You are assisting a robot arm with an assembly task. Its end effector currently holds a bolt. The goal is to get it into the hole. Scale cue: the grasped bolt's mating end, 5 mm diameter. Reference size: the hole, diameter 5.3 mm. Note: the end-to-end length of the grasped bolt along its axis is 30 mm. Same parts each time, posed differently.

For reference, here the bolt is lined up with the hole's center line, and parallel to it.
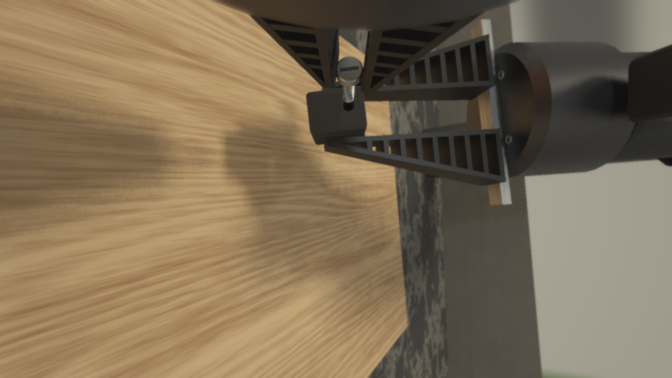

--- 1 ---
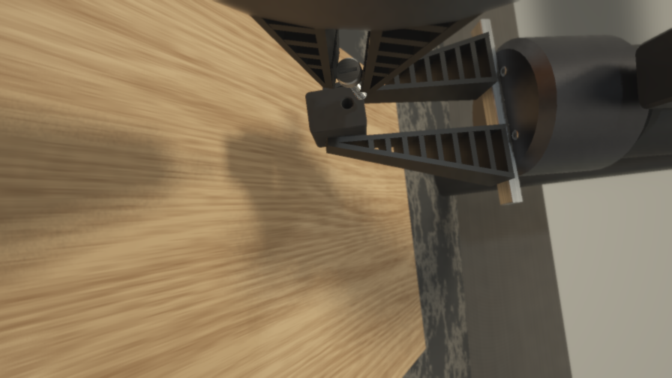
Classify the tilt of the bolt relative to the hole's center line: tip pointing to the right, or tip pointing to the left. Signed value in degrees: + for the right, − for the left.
+9

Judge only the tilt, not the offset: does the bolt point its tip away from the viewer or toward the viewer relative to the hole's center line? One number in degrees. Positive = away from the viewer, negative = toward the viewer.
+7

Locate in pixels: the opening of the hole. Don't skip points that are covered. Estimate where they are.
(347, 103)

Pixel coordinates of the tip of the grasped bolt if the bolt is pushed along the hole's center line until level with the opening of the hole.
(361, 104)

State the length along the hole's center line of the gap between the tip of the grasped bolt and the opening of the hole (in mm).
11.1 mm

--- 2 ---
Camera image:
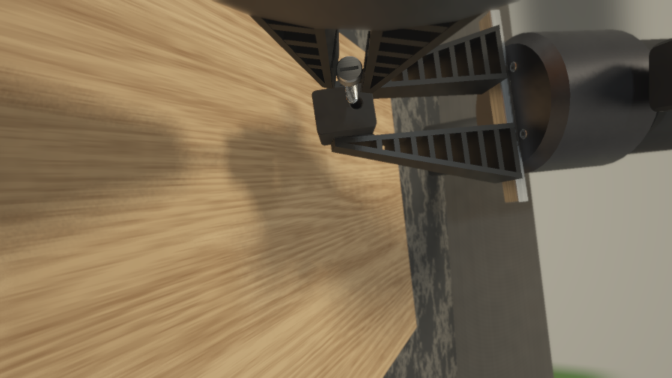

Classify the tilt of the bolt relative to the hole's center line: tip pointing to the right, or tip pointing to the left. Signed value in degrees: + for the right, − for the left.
+3

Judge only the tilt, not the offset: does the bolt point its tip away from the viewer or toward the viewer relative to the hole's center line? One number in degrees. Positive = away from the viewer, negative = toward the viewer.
-1

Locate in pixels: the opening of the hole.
(356, 103)

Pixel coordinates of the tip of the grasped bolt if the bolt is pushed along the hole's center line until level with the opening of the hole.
(351, 100)

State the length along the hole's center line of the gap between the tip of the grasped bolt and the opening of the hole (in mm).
4.1 mm

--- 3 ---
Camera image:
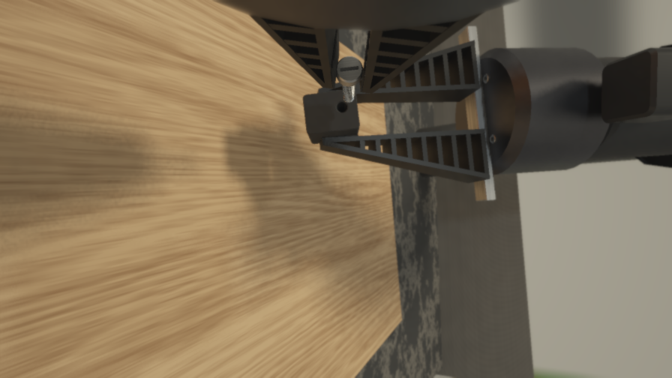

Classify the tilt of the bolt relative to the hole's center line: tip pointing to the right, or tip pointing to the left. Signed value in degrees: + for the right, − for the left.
0

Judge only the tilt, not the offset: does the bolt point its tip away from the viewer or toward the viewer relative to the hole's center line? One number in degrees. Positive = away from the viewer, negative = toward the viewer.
0

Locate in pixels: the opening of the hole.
(342, 106)

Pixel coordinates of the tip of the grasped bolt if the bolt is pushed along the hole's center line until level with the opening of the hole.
(347, 112)

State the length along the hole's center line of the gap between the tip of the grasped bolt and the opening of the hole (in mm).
23.3 mm

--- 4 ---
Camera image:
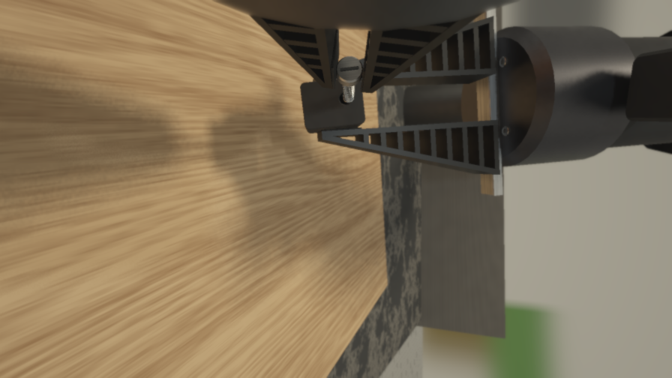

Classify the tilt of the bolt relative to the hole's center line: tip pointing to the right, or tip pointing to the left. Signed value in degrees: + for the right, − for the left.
+4

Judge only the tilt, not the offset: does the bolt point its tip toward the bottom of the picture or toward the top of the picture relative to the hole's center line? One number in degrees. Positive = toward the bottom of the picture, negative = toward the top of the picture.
+9

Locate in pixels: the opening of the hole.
(345, 98)

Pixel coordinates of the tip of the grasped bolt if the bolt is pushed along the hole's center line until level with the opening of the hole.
(348, 97)

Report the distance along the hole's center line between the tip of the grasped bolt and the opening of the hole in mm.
Unclear from nearly end-on: probably 0 to 11 mm. A look from the side would settle it.

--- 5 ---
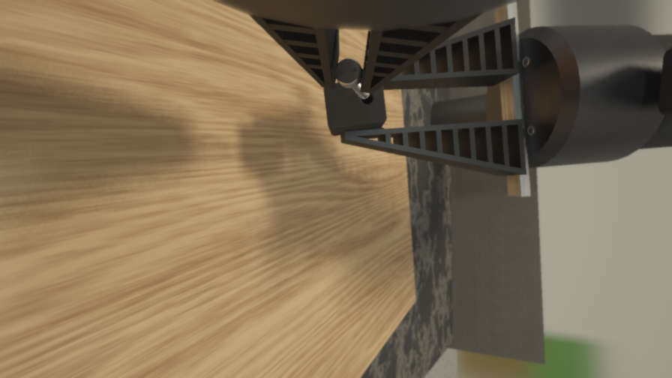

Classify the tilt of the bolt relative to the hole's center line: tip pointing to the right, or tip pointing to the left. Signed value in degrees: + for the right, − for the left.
+13

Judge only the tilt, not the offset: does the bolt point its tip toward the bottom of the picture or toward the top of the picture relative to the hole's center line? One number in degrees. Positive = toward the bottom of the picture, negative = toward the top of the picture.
+1

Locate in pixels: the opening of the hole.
(367, 98)

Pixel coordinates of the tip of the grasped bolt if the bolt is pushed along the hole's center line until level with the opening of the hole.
(363, 97)

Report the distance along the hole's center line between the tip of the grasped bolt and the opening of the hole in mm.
Unclear from nearly end-on: probably 0 to 17 mm. A look from the side would settle it.

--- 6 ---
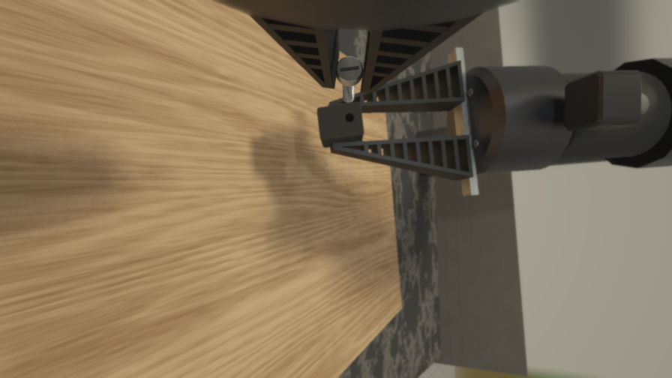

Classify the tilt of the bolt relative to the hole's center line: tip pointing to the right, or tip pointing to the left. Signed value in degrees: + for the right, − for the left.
0

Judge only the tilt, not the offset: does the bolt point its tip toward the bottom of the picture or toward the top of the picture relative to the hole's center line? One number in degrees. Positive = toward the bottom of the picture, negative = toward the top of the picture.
0

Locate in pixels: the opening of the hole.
(349, 117)

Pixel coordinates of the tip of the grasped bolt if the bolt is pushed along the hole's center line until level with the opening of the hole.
(347, 129)

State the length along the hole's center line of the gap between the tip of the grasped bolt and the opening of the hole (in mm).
60.6 mm

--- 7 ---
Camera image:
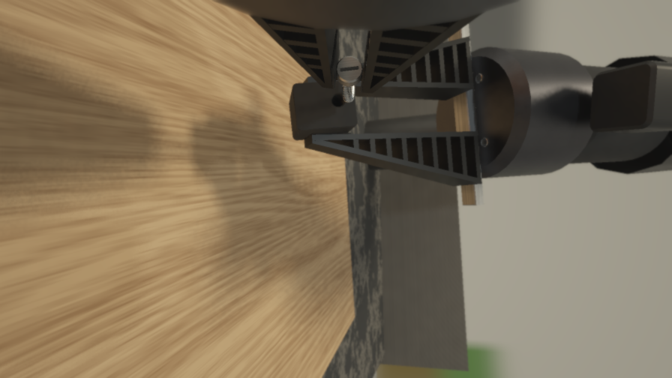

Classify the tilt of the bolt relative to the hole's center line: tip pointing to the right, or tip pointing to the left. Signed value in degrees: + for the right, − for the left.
+12

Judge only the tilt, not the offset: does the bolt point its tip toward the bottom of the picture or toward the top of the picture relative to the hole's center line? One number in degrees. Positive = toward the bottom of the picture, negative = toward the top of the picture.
+2

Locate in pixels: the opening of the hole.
(338, 100)

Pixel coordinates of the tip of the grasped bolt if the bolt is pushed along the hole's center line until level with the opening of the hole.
(348, 97)

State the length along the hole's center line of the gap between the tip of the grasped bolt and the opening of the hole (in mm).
0.6 mm
